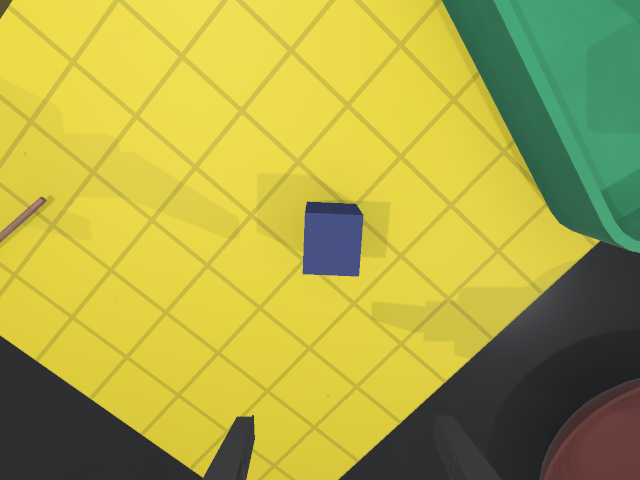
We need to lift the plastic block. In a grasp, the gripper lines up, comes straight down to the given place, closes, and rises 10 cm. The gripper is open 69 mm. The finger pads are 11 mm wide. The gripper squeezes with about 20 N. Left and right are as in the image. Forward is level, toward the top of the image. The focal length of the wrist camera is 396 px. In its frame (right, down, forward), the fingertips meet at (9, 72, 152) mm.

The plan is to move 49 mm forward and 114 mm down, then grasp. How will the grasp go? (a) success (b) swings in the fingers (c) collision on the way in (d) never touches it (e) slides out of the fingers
a
